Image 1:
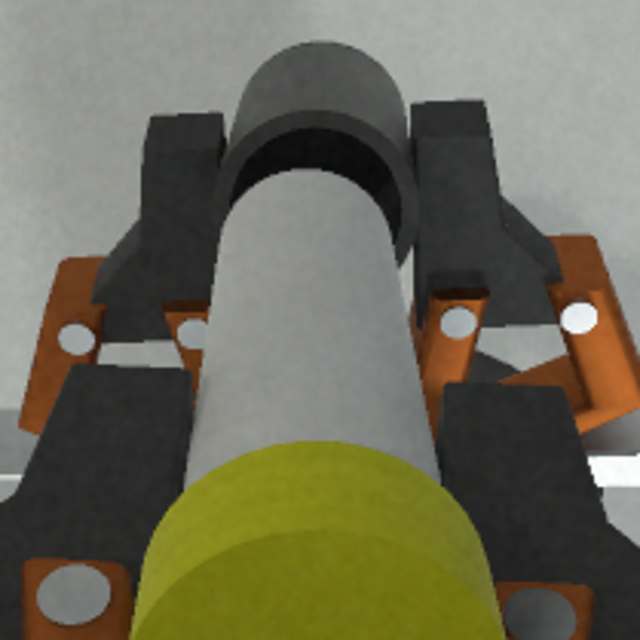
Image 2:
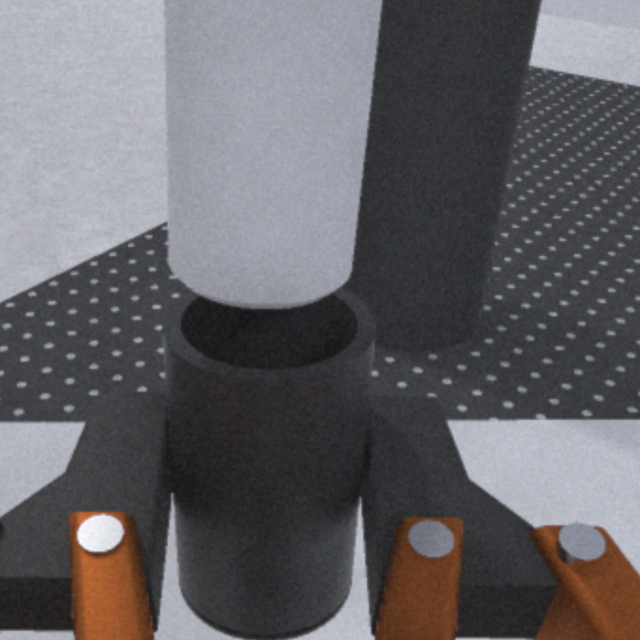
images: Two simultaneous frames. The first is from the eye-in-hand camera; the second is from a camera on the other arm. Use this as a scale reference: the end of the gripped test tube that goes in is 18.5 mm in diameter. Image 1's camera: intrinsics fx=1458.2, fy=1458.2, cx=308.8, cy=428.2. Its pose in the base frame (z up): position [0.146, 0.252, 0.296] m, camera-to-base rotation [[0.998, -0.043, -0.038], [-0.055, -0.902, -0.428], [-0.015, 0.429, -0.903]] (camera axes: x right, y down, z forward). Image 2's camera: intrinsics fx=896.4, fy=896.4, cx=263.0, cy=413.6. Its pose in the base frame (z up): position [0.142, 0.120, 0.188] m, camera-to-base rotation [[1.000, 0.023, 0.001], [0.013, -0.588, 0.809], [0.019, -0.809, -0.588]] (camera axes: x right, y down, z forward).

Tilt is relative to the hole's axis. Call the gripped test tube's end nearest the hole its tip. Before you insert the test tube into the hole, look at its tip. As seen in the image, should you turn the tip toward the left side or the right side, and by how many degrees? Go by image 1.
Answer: The right side, 2 degrees
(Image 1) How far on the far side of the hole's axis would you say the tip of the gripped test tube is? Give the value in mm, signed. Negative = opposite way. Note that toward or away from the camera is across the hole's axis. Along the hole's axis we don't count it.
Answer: 2
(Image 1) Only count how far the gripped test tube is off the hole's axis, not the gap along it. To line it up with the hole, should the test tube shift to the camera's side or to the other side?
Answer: the camera's side
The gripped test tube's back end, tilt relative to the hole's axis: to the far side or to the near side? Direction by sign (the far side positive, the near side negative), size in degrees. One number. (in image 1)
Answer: -1
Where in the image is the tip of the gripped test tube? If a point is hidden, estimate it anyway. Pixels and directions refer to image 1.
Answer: (305,251)
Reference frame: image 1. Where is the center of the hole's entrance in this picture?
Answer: (315,212)
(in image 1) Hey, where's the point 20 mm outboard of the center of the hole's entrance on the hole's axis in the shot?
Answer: (311,273)
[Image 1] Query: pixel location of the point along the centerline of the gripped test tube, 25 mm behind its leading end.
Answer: (308,335)
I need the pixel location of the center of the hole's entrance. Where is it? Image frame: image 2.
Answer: (269,321)
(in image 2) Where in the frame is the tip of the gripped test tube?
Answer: (259,269)
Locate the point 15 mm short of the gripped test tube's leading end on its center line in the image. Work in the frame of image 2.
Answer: (266,121)
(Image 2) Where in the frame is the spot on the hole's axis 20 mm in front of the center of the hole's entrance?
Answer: (271,138)
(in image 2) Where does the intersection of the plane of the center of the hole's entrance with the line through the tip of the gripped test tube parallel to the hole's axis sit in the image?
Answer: (259,330)
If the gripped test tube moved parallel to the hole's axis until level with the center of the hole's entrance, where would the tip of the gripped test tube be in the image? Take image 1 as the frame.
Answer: (307,230)
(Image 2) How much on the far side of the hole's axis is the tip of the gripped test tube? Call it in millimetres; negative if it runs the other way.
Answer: -2
